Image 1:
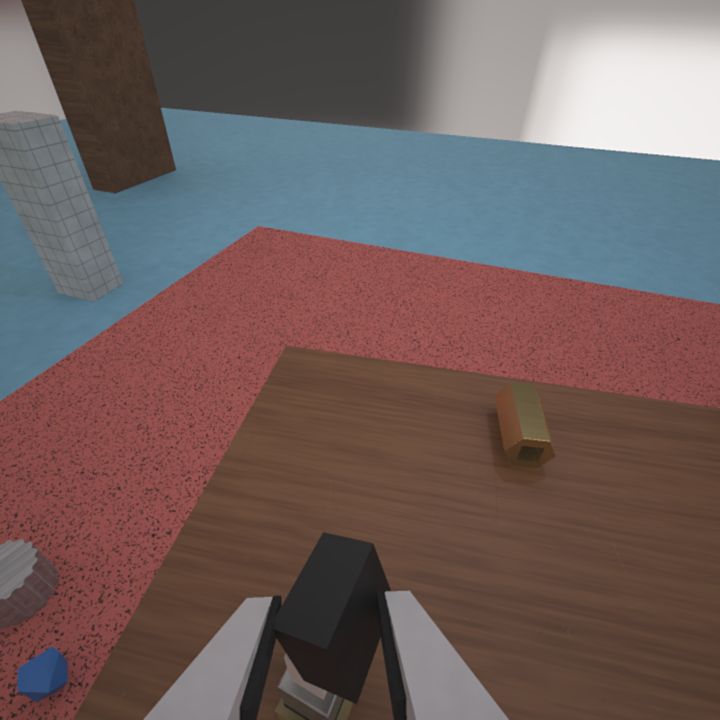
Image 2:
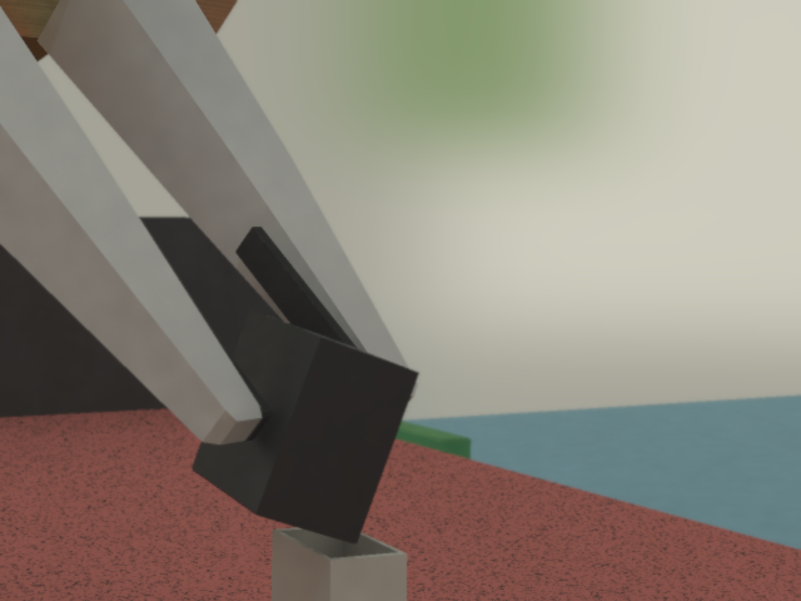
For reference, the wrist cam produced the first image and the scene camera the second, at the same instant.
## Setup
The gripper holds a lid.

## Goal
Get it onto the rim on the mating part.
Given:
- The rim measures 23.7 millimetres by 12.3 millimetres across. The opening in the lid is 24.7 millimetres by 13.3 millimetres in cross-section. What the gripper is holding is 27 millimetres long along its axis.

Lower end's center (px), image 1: (351, 638)
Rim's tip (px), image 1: (321, 625)
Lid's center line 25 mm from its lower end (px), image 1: (326, 586)
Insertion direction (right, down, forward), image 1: [-0.02, 0.77, 0.64]
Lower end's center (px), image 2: (270, 506)
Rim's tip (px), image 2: (337, 541)
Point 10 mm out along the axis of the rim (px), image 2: (338, 476)
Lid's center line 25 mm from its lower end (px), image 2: (327, 349)
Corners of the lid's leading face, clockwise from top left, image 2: (190, 469), (283, 498), (356, 545), (255, 515)
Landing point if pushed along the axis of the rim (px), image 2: (270, 545)
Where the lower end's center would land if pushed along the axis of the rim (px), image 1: (351, 645)

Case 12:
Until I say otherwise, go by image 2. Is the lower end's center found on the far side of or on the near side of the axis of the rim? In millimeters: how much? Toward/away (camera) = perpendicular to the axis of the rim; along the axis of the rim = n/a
Near side, 3.4 mm

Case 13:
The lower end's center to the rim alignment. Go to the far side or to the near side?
Far side

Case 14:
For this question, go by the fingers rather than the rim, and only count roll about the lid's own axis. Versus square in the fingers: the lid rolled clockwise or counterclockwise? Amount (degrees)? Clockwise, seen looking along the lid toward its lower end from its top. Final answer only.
Clockwise, 28°

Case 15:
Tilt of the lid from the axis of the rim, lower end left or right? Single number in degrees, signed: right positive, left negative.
-20

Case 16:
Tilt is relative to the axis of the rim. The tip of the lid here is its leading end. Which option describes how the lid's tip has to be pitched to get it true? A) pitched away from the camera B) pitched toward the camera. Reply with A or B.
A

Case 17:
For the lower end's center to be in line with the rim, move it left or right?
Right

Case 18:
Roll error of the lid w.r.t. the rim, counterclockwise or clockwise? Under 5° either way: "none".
none
